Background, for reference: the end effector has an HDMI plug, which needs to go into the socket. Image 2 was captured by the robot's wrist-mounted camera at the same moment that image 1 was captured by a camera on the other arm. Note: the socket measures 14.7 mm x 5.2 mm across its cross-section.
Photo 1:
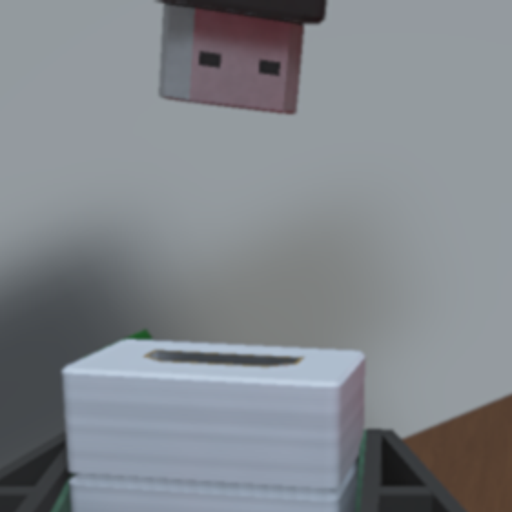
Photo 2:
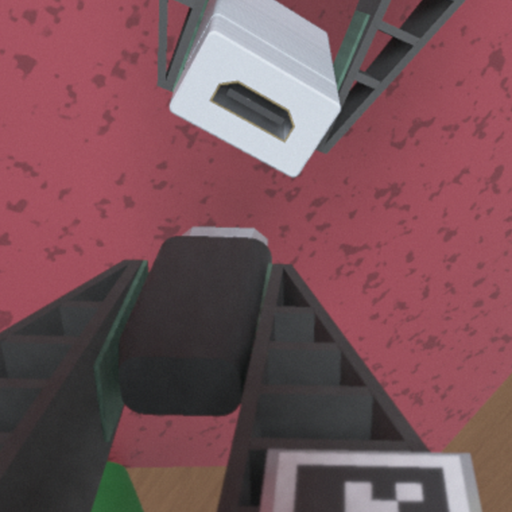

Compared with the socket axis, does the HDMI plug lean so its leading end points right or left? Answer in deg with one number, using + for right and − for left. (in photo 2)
5
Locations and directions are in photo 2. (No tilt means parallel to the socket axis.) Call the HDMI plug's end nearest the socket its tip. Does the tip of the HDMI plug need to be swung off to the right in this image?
No.
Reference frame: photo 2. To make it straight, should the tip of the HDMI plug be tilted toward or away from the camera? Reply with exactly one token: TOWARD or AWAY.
TOWARD
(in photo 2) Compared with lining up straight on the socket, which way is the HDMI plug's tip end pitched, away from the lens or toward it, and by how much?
Away from the lens, 4°
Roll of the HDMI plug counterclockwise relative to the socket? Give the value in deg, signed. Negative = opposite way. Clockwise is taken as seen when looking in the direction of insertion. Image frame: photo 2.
31
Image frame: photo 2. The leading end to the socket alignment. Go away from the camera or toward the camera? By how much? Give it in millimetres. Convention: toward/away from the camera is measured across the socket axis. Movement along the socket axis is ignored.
Toward, 13.5 mm
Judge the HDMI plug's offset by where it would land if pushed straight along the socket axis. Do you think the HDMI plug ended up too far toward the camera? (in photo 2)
No
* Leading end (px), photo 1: (230, 106)
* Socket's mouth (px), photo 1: (221, 359)
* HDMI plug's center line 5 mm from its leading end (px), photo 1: (234, 55)
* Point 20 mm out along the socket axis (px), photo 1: (217, 145)
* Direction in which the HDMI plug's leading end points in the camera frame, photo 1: [-0.13, 0.93, 0.34]
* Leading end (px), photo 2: (224, 239)
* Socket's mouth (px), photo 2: (255, 108)
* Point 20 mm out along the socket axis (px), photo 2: (253, 155)
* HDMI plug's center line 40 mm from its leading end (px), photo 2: (181, 382)
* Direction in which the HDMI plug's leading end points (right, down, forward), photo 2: [-0.01, -0.49, 0.87]
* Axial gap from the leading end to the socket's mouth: 23.8 mm
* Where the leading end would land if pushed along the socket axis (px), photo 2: (230, 175)
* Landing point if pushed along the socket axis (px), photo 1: (234, 335)
